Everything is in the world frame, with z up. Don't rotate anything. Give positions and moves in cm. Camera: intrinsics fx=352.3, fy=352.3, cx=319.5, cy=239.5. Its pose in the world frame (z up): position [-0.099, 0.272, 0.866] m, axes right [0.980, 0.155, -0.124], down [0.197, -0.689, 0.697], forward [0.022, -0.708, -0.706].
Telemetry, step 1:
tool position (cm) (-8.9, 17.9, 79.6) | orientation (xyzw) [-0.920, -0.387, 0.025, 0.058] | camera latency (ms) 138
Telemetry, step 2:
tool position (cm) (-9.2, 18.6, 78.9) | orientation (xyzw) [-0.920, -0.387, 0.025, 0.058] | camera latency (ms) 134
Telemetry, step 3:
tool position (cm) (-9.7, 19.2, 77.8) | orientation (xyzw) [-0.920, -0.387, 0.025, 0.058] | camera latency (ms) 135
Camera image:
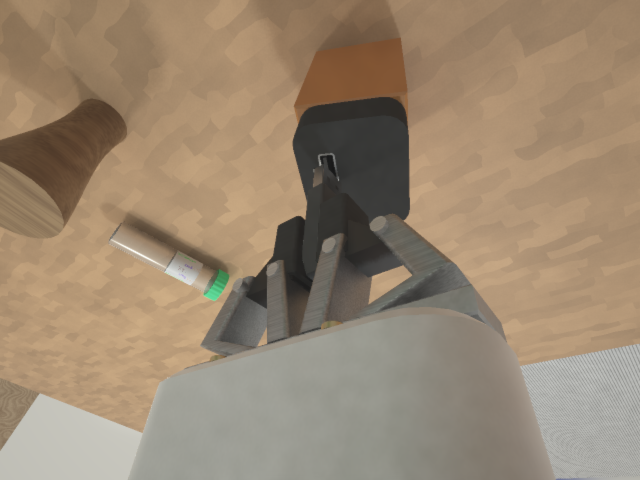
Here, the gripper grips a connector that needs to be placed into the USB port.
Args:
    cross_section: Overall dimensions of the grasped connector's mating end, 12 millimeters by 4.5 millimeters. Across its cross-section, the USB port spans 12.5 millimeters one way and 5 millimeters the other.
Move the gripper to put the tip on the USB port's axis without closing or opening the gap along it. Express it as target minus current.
(0.0, 0.1, 0.0)
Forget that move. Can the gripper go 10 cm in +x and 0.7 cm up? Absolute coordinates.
(0.3, 19.2, 78.5)
